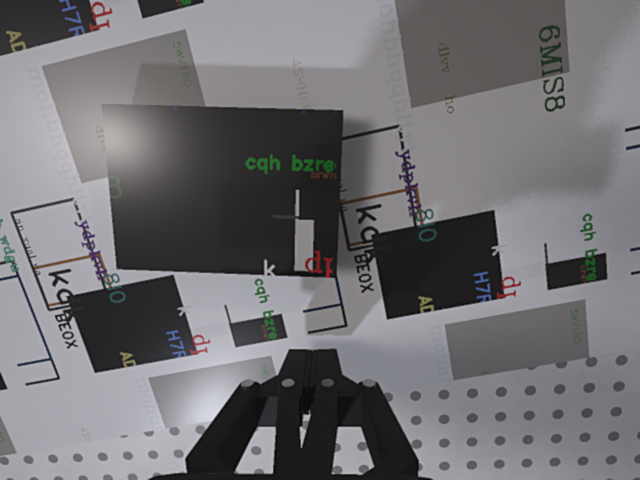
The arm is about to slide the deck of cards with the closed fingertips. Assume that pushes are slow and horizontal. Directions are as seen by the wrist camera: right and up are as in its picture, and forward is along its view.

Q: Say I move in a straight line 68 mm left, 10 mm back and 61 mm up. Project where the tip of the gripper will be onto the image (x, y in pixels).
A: (153, 226)

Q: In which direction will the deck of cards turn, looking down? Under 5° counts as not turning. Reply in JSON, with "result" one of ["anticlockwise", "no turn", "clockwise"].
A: {"result": "clockwise"}
